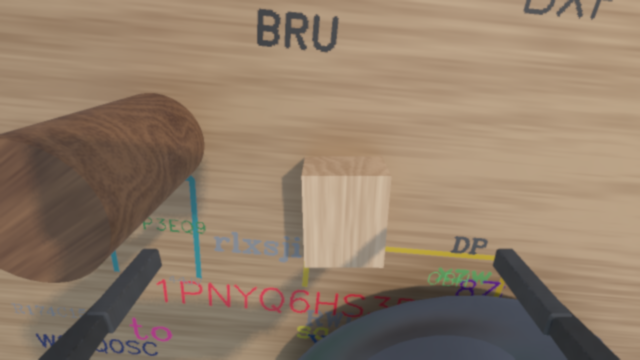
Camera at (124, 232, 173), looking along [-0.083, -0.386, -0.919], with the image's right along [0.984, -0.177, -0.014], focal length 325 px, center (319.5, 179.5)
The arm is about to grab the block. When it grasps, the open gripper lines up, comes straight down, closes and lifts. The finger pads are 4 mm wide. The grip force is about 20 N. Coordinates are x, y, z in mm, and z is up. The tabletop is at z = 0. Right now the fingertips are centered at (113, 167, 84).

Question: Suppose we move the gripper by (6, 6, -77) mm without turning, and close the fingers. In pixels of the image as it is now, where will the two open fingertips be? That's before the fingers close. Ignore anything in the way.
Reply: (233, 159) and (437, 158)

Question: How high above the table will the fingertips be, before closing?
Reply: 6 mm

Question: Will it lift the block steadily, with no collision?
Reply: No.
